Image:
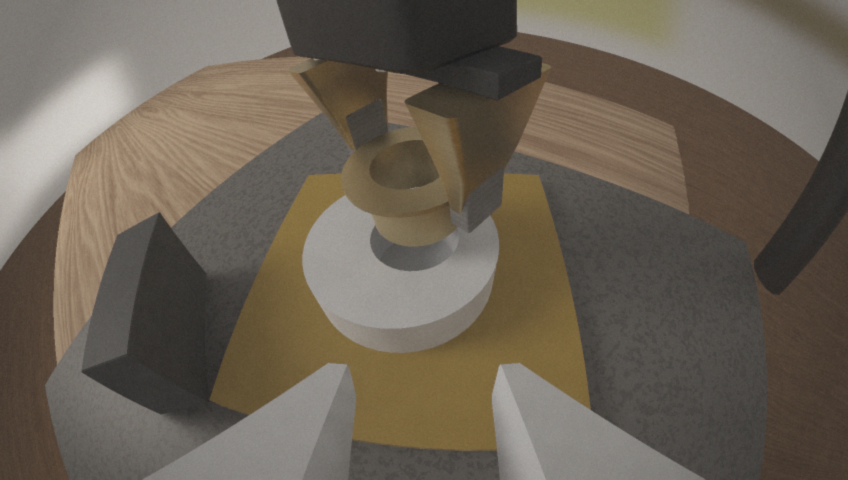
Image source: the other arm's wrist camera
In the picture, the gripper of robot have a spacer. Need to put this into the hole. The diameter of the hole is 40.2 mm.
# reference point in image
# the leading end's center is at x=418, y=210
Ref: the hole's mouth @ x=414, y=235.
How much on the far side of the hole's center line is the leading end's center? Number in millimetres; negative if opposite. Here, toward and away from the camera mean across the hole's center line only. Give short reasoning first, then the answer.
Leading end at x=418, y=210, hole at x=414, y=235
Gap along the axis ≈ 12.3 mm
Pushed straight in, it lands at x=420, y=230
Its miss has a component of 3.9 px further from the camera
Scale that way ≈ 1.6 px/mm
Offset = 3.9 / 1.6 = 2.4 mm
So: 2.4
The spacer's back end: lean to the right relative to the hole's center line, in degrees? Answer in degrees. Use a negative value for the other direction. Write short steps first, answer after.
Leading end at x=418, y=210
20 mm back along its center line: x=411, y=174
If it were straight, that would be at x=415, y=171
The difference has a component of 3.7 px to the left
At about 2.62 px/mm, that's 3.7 / 2.62 = 1.4 mm
Its back end leans asin(1.4 / 20) = 4° that way, so its leading end points to the right
So: -4
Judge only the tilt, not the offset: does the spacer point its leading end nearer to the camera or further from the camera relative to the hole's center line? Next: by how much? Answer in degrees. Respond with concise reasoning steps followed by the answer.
If it were straight, the spacer would be seen about 48° from end-on
It's seen about 45° from end-on
Its back end leans 48 - 45 = 3° nearer to the camera, so its leading end points further from the camera
So: 3° further
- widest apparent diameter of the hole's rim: 89 px
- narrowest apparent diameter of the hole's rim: 65 px
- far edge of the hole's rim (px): x=411, y=205
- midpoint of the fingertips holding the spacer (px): x=416, y=177
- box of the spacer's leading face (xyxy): [374, 180, 463, 246]
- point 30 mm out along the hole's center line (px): x=407, y=181
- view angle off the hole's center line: 44°
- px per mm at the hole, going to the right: 2.2
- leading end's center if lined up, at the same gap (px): x=411, y=215
